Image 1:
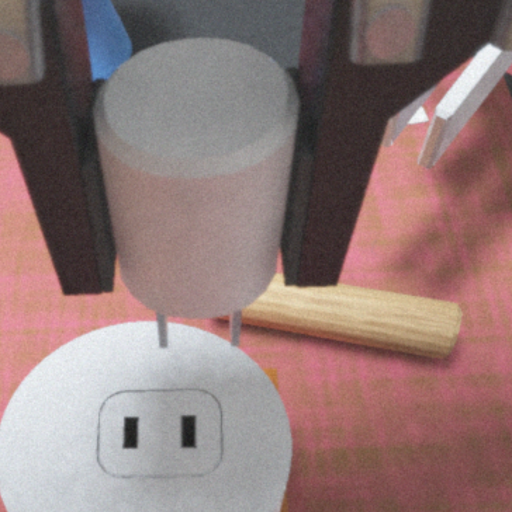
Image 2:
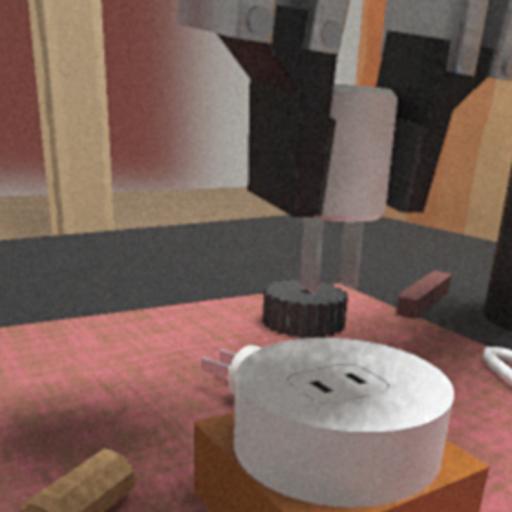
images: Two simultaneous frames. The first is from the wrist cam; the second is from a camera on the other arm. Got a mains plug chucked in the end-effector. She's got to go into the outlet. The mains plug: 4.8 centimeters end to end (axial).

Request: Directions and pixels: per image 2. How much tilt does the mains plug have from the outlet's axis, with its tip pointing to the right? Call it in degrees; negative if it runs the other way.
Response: 1
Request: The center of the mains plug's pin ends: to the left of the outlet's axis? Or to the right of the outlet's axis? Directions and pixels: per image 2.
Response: left
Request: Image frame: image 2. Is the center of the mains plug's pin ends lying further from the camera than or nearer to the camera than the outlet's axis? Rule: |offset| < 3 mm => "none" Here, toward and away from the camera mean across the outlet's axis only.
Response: nearer
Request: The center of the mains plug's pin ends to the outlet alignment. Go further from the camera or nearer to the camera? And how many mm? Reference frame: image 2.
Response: 8 mm further
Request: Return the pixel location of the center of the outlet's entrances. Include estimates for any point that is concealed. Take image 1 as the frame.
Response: [159, 431]
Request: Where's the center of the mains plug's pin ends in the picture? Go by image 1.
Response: [199, 334]
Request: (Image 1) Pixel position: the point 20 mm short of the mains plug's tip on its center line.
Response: [197, 257]
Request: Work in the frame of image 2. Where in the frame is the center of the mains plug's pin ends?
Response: [329, 287]
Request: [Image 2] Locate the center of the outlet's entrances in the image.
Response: [338, 382]
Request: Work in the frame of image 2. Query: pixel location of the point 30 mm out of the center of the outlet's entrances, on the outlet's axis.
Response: [348, 283]
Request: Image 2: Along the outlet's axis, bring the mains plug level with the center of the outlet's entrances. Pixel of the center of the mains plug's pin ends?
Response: [320, 392]
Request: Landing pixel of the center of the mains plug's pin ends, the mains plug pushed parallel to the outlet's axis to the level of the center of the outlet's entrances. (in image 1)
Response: [200, 418]
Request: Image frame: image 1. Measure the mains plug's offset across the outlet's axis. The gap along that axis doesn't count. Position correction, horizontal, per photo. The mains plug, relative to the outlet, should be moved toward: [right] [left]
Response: Left
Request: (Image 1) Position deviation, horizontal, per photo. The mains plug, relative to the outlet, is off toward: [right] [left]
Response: Right
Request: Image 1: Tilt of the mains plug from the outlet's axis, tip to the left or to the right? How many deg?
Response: 0°
